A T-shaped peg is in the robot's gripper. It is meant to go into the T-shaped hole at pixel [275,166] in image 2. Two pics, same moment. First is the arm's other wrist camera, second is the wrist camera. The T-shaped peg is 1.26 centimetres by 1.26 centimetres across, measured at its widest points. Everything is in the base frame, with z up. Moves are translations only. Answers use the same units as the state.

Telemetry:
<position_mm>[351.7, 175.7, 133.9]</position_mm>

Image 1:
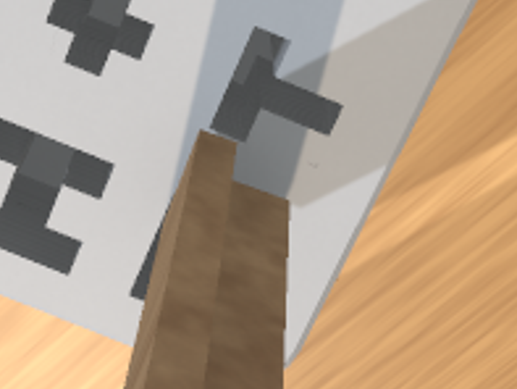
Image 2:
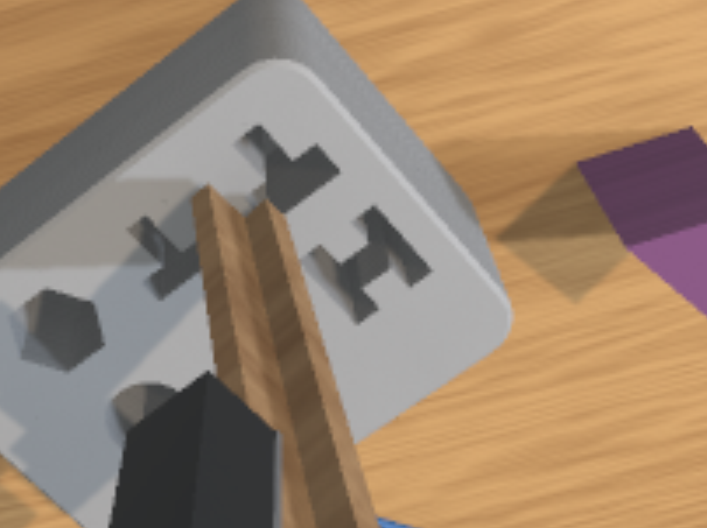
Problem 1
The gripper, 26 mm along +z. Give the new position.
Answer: [351.7, 175.7, 159.9]
